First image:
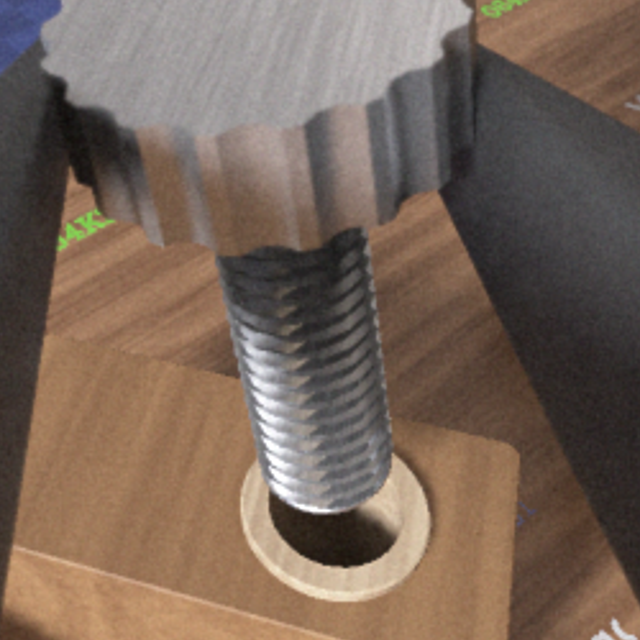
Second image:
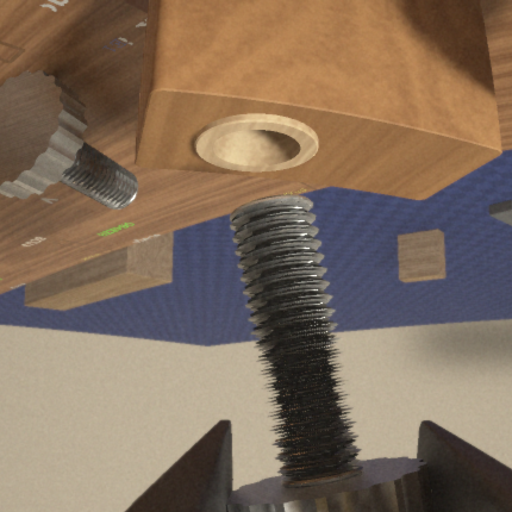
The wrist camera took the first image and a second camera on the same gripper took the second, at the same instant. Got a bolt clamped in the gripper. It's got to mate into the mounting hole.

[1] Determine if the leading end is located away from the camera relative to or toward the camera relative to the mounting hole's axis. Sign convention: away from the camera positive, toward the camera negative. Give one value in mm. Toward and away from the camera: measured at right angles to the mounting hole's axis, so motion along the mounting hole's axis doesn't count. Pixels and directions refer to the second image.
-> -4.0
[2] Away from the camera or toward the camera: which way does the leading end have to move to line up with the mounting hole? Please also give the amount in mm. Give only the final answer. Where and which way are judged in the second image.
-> away, 4.0 mm
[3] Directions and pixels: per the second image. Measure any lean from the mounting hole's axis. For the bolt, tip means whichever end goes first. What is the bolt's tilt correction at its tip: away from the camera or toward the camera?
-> The tip needs 2° away from the camera.
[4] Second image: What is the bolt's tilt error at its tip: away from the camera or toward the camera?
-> The tip is off by 2° toward the camera.
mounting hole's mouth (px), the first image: (335, 506)
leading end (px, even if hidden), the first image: (326, 459)
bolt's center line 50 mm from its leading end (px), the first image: (284, 203)
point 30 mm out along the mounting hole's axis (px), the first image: (354, 383)
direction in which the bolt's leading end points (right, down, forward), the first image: [0.19, 0.81, 0.56]
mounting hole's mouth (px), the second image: (256, 148)
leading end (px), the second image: (270, 208)
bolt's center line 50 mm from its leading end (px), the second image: (311, 420)
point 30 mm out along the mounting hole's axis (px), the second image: (255, 264)
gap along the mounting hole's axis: 17.4 mm
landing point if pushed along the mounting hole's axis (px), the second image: (270, 142)
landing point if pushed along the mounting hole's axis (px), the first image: (316, 528)
